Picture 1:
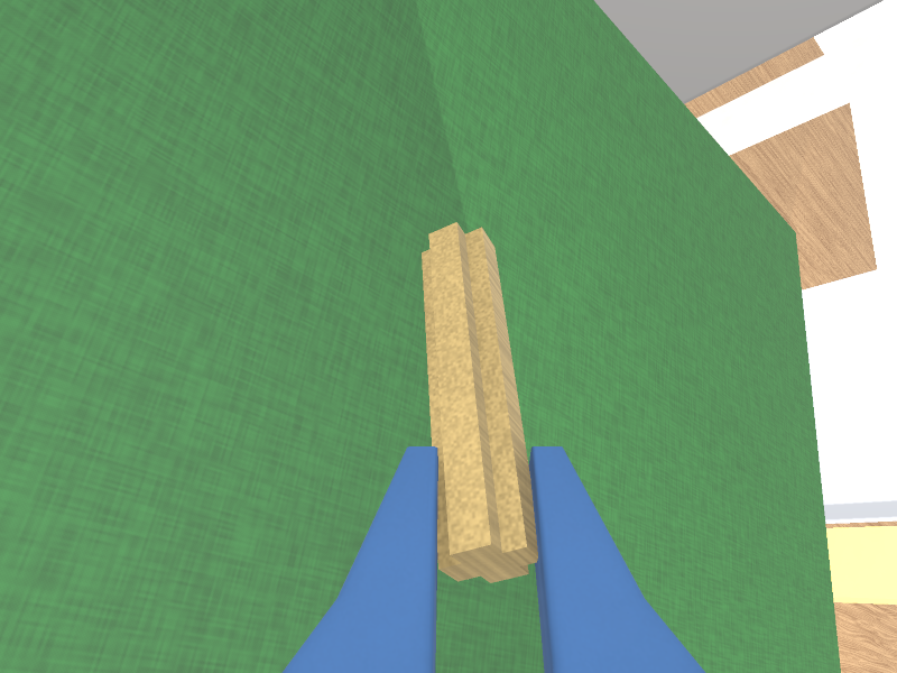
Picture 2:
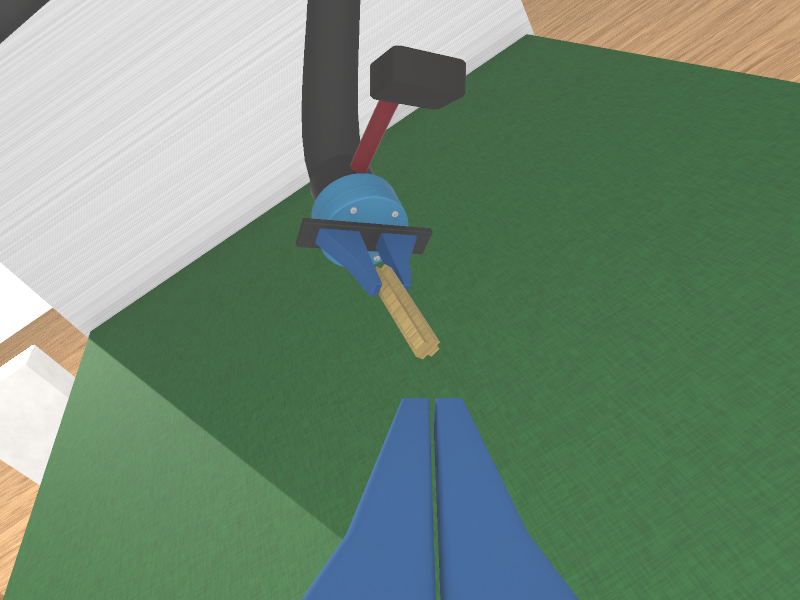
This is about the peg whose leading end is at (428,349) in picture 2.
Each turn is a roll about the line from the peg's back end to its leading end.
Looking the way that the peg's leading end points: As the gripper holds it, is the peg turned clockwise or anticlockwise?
Anticlockwise
